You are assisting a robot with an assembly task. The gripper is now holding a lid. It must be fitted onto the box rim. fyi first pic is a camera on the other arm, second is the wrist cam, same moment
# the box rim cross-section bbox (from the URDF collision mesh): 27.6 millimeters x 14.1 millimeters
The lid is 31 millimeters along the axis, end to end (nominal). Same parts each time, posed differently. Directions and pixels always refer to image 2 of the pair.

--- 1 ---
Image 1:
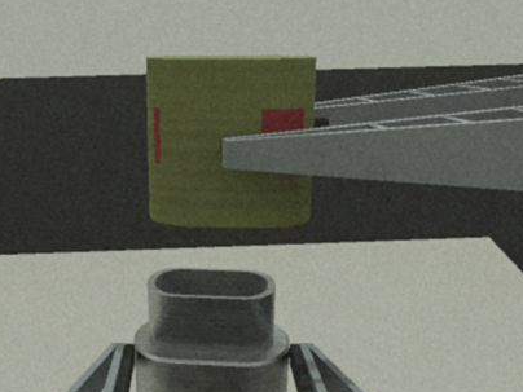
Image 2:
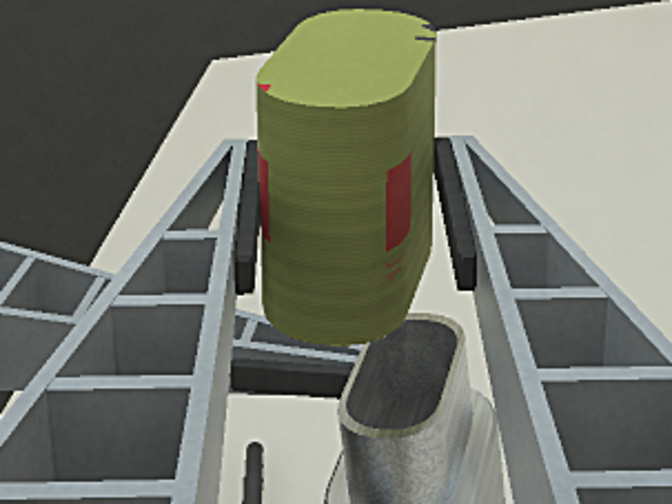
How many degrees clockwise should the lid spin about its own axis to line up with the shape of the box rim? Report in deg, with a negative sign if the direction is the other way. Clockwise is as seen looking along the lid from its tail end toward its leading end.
0
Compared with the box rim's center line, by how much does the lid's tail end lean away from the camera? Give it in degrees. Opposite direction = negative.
-2
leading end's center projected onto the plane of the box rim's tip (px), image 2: (365, 387)
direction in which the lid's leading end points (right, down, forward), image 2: [0.00, 0.95, 0.31]

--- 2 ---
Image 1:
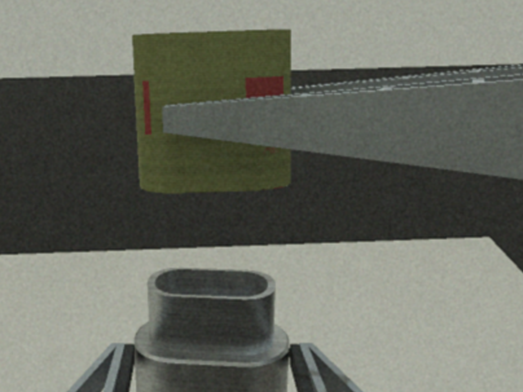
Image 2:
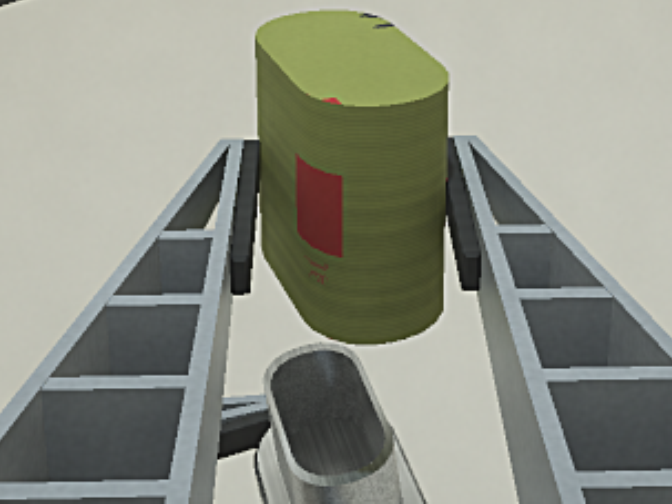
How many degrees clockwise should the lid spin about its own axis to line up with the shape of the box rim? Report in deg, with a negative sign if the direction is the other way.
6
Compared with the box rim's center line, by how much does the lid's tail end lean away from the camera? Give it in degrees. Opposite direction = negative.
3
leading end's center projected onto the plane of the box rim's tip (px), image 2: (367, 398)
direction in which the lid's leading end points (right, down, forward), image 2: [0.00, 0.95, 0.31]

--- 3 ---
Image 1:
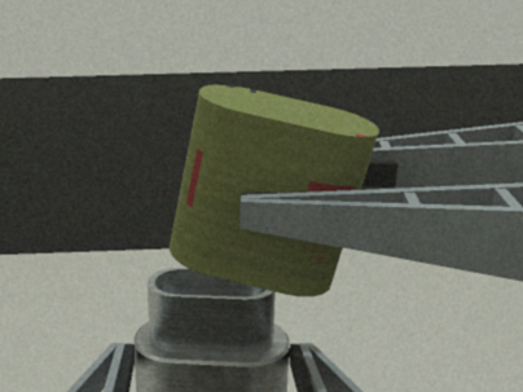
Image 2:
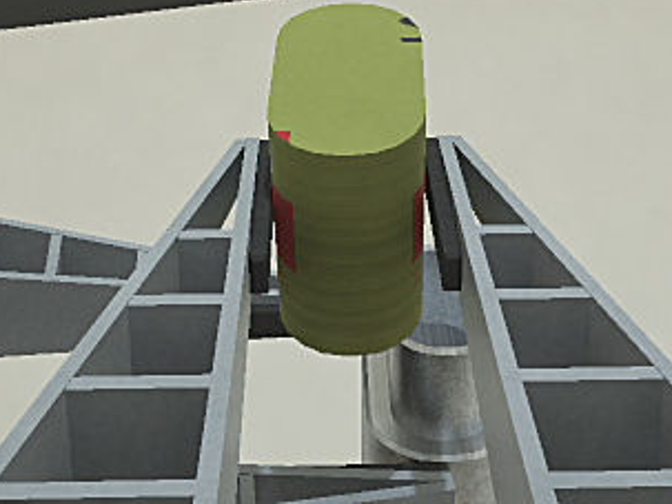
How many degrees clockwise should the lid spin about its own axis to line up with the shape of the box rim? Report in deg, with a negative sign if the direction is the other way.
-3
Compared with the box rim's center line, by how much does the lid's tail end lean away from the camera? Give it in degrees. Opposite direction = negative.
-12
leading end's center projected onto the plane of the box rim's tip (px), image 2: (352, 333)
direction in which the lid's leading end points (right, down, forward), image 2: [0.02, 0.87, 0.49]

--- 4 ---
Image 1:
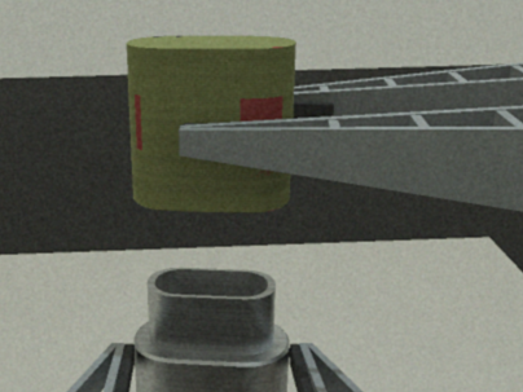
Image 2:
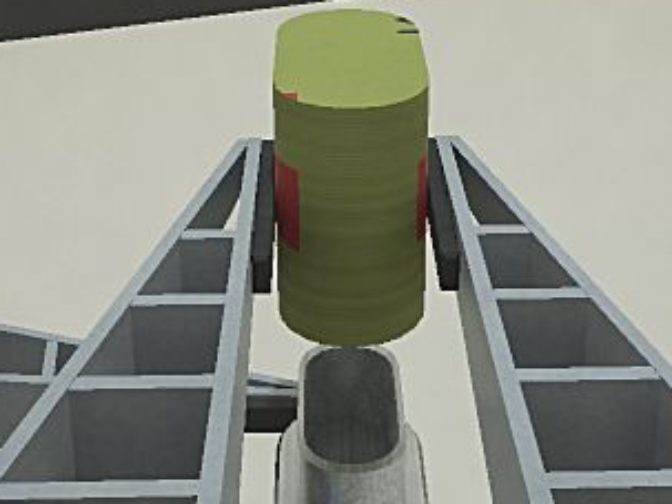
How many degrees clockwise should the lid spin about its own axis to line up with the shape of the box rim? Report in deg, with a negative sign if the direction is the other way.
0
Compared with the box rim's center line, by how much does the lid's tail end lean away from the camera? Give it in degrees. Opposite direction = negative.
0
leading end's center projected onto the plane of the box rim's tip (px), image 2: (350, 401)
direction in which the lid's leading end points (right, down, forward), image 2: [0.00, 0.95, 0.31]

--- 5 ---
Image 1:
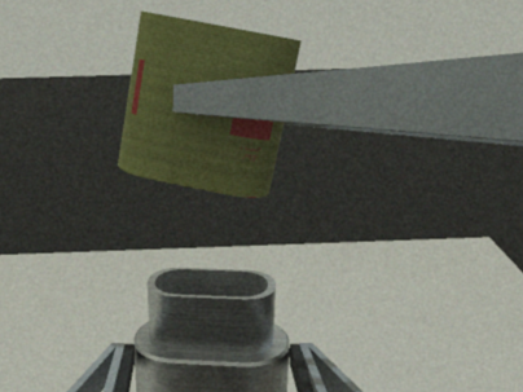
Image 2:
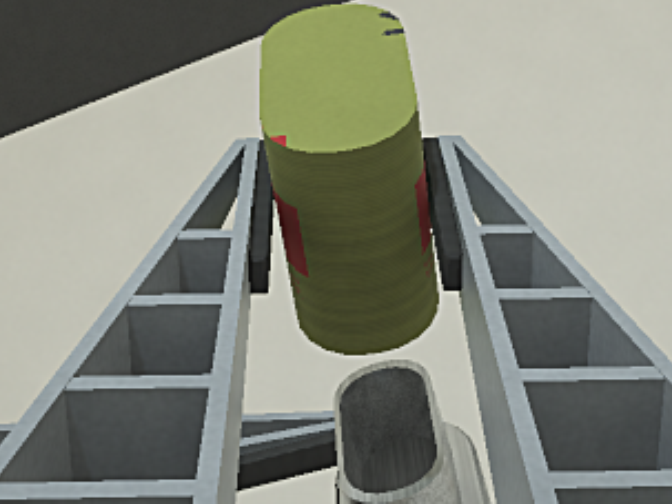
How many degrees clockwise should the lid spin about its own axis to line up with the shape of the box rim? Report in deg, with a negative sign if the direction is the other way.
-2
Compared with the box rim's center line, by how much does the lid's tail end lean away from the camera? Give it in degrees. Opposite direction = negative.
-11
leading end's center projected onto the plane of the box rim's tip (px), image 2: (404, 401)
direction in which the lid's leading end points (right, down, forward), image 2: [0.12, 0.87, 0.48]
